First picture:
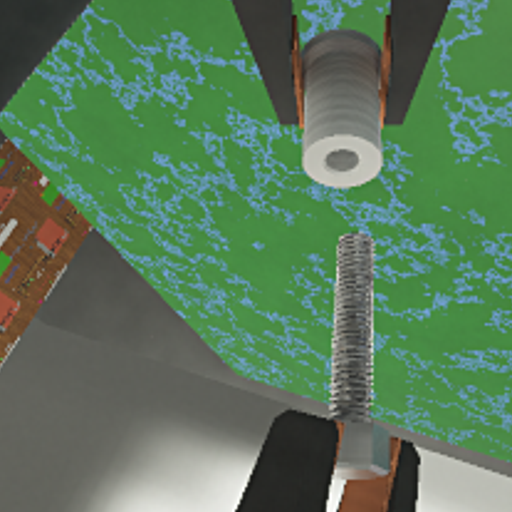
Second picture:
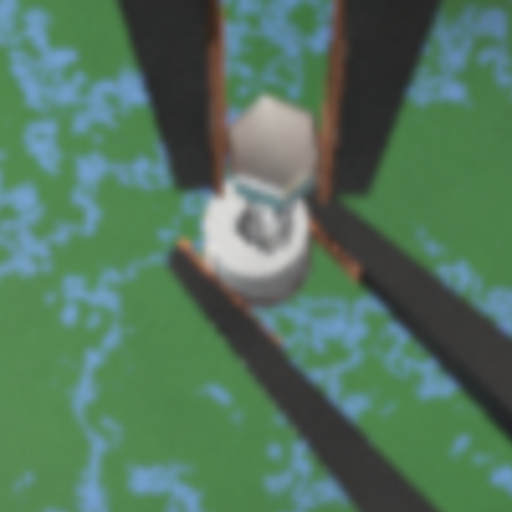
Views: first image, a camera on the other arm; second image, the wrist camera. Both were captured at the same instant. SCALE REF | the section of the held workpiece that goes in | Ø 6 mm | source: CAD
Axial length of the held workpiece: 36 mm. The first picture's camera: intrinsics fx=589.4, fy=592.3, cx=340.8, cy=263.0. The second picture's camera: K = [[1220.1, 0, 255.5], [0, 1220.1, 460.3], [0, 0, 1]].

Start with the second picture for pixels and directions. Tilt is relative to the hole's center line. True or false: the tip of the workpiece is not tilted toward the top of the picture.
True
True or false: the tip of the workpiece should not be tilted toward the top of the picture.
False
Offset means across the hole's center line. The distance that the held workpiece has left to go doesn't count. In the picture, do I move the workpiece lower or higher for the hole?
Move it higher in the picture.
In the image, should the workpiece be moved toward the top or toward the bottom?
Top
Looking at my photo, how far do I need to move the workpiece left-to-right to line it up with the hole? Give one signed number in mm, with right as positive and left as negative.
-2.3 mm
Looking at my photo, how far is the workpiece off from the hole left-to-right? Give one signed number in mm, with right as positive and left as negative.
+2.3 mm
